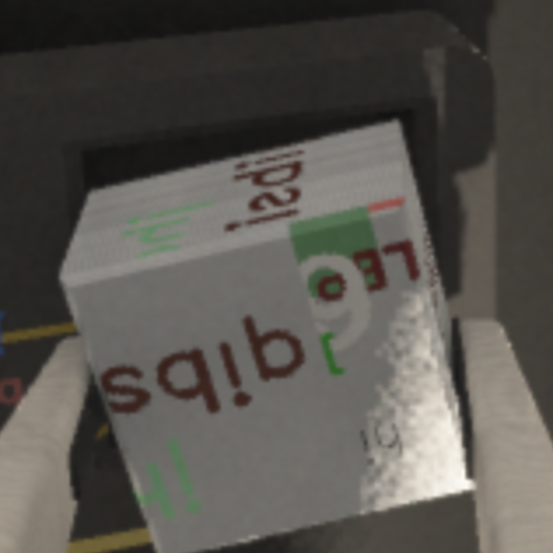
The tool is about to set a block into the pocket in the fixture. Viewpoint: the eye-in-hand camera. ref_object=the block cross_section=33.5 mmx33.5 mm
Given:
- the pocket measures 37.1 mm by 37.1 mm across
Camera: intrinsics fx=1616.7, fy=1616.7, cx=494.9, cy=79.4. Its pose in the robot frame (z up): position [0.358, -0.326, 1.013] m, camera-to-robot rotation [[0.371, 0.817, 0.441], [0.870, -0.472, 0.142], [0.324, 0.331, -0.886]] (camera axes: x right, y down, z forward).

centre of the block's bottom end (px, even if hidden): (285, 288)
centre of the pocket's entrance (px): (265, 286)
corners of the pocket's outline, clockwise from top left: (82, 157), (419, 114), (425, 400), (112, 457)
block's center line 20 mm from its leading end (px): (277, 383)
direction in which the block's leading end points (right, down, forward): [-0.08, -0.35, 0.93]
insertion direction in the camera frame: [-0.32, -0.33, 0.89]
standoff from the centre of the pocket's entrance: 5.1 mm
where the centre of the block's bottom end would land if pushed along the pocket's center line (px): (276, 268)

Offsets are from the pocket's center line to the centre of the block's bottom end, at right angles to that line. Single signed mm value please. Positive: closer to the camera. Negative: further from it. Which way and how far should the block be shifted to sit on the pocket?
-1.6

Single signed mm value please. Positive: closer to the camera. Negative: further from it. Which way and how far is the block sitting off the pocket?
1.6

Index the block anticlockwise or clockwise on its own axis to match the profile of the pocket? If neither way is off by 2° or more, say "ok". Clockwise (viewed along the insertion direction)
clockwise

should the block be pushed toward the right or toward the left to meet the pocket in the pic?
toward the left

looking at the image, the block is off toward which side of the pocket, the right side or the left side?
the right side

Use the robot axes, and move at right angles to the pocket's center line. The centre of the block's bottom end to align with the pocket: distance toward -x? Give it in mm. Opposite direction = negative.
-1.4

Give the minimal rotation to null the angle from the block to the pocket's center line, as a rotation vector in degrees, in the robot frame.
[-13, 6, 0]

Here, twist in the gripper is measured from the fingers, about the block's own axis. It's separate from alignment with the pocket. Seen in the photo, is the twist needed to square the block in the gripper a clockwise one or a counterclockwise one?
It's a clockwise twist.

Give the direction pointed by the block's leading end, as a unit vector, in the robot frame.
[0.10, 0.23, -0.97]

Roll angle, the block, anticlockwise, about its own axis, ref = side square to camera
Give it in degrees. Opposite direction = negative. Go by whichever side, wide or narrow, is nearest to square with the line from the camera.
19

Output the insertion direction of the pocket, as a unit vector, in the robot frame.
[0.00, 0.00, -1.00]
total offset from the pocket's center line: 2.5 mm
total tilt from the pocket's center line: 14°
